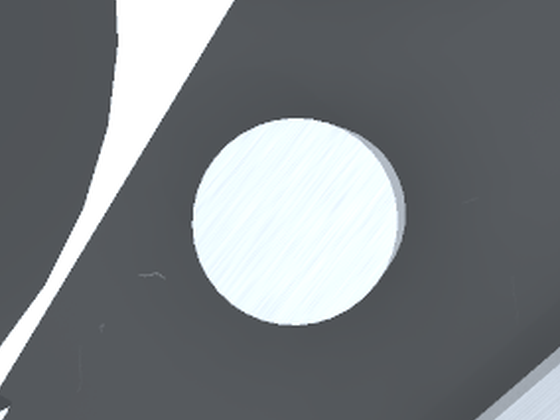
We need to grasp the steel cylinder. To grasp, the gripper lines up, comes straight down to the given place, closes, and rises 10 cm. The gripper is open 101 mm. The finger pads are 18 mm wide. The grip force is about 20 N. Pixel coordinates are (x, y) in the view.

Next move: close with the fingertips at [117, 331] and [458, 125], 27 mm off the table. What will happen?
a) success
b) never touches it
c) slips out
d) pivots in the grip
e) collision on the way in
a
